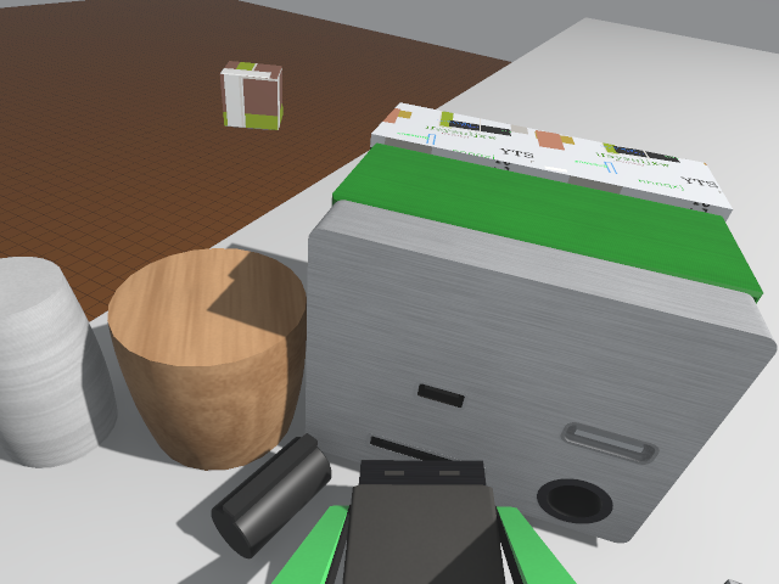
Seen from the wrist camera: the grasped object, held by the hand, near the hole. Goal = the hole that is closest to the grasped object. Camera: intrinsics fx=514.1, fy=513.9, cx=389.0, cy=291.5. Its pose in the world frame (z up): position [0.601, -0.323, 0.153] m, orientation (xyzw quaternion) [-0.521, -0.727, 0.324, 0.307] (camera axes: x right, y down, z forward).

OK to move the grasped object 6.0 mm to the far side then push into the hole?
Not yet. Swing the grasped object's rear end 13° left, pivoting on its leading end. Twist it 9° clockwise, as seen from its rear end. Then make that move, and push it straight in.

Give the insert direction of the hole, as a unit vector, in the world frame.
[-1.00, 0.00, 0.00]

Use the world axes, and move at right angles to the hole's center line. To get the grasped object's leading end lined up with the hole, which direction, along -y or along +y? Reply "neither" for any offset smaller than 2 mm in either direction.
neither

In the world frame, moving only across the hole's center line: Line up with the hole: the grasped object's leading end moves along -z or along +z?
-z

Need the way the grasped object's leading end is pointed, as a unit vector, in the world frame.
[-0.97, -0.23, -0.02]

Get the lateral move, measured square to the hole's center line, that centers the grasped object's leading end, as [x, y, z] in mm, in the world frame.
[0.0, 0.4, -6.0]
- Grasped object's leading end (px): [421, 464]
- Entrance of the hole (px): [425, 456]
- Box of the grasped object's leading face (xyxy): [360, 459, 483, 468]
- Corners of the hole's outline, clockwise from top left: [371, 435], [483, 469], [480, 478], [369, 444]
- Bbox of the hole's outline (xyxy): [369, 435, 483, 478]
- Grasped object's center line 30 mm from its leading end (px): [423, 571]
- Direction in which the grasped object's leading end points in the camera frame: [0.04, -0.59, 0.81]
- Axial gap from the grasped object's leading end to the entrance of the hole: 7.2 mm
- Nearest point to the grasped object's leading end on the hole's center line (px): [420, 476]
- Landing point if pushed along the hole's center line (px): [427, 444]
